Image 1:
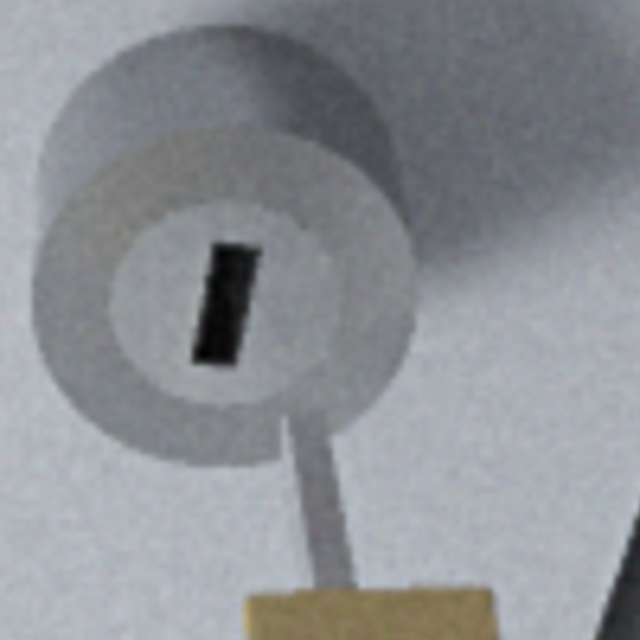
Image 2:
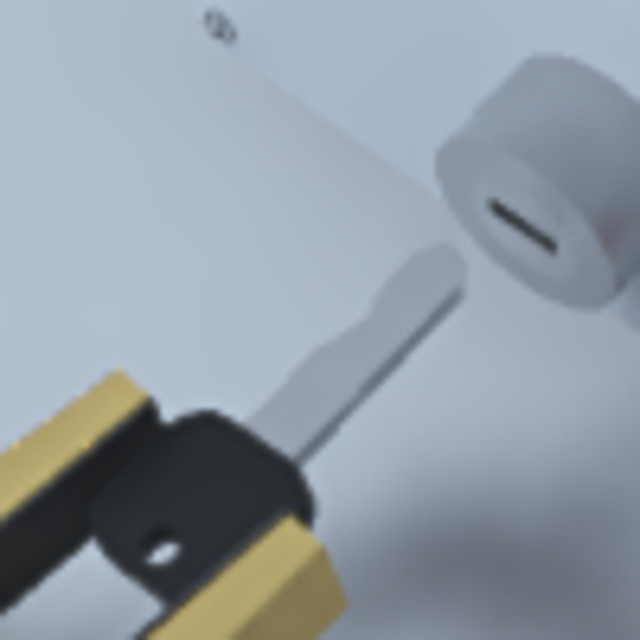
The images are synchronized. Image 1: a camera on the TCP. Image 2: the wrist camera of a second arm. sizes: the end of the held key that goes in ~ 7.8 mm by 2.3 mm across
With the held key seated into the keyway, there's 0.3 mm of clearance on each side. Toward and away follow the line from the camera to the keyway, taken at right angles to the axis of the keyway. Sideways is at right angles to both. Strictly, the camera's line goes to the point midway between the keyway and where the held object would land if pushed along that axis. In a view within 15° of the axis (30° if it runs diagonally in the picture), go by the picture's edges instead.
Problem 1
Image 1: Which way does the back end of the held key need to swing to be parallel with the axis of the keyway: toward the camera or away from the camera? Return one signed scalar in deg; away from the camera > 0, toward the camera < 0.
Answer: -2

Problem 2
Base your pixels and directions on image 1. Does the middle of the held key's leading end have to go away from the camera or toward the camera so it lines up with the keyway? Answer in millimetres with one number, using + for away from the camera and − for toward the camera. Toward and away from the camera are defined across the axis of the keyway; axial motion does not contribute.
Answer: -6.9

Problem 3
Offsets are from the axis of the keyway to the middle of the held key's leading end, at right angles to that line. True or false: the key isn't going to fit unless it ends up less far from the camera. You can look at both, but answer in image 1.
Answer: True

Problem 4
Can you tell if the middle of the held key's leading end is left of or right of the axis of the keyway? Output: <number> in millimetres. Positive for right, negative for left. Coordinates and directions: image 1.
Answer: +3.7

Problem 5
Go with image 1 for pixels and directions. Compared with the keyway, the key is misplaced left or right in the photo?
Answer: Right
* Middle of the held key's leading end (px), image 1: (299, 437)
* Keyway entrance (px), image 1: (225, 306)
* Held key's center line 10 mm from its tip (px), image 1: (317, 538)
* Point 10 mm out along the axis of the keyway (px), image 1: (231, 396)
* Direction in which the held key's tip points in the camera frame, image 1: [-0.07, -0.68, 0.73]
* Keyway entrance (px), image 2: (523, 226)
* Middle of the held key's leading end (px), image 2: (453, 253)
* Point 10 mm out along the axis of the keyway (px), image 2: (459, 293)
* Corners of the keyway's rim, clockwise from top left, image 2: (490, 196), (556, 241), (556, 256), (490, 211)
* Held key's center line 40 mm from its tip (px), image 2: (186, 529)
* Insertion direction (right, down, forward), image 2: [0.59, -0.62, 0.52]
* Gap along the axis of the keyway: 4.4 mm
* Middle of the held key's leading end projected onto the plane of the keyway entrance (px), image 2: (480, 224)
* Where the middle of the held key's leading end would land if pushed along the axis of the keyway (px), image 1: (295, 398)

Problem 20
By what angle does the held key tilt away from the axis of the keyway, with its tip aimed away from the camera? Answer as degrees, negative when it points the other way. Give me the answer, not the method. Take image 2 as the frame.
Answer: -3

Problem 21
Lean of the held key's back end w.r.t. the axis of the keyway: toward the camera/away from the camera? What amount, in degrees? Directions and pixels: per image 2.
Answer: Away, 3°
